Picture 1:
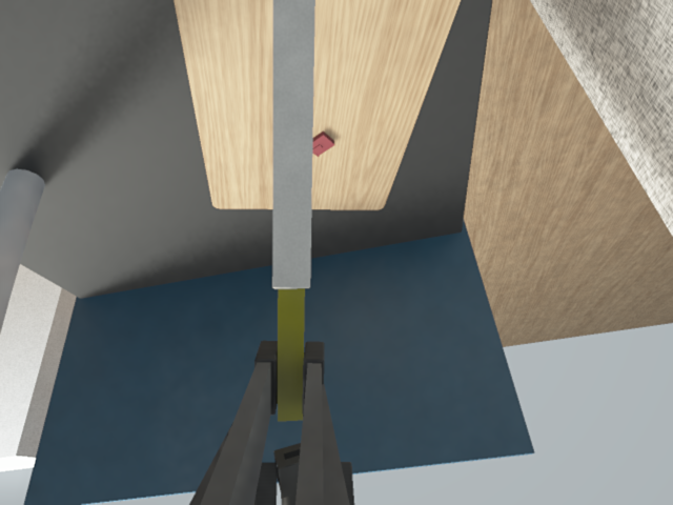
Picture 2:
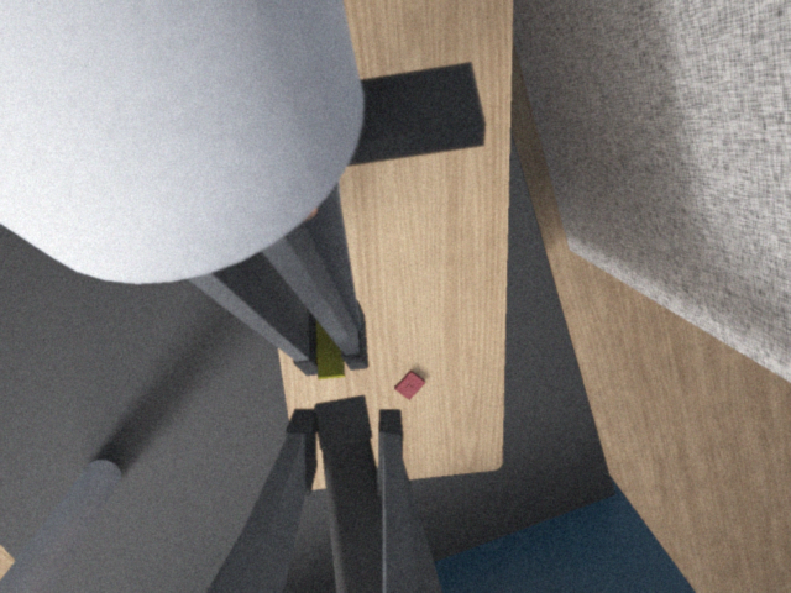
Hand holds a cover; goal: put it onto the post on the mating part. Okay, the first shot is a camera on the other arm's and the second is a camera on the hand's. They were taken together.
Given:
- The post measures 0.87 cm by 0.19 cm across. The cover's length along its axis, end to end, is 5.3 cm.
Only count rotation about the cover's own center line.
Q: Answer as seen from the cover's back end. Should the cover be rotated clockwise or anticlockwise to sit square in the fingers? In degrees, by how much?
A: 9° anticlockwise
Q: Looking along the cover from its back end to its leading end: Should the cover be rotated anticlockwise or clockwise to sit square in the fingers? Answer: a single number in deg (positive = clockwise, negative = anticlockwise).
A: -9
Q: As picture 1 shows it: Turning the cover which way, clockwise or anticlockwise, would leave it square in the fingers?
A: Clockwise
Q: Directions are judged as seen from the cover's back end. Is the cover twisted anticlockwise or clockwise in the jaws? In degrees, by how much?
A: 9° clockwise
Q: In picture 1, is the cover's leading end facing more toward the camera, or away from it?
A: Toward
